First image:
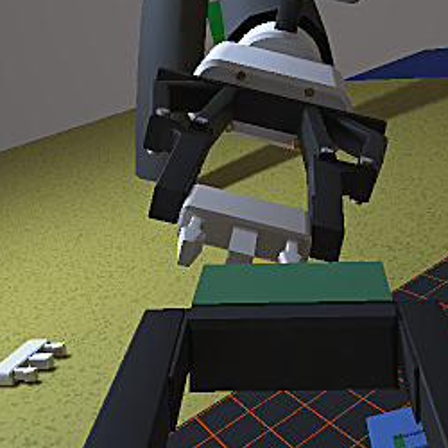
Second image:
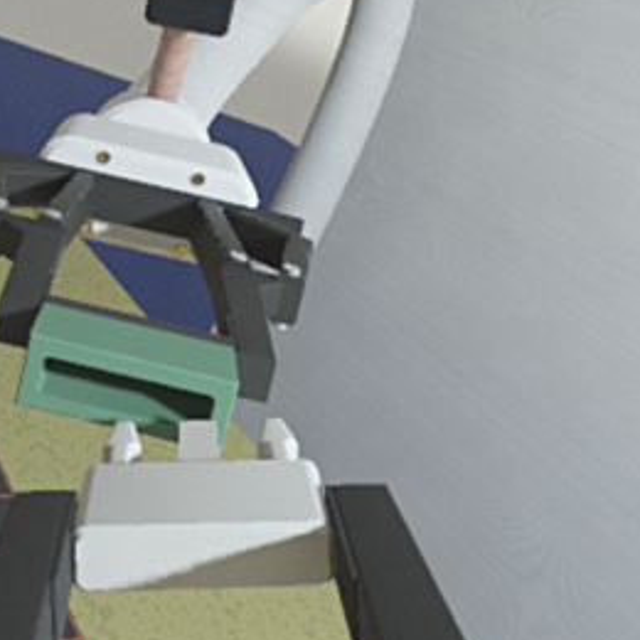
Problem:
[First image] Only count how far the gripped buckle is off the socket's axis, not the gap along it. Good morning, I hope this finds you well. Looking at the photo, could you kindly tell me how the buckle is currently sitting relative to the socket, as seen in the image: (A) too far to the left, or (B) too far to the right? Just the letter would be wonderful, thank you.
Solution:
A
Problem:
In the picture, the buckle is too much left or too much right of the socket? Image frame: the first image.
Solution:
Too much left
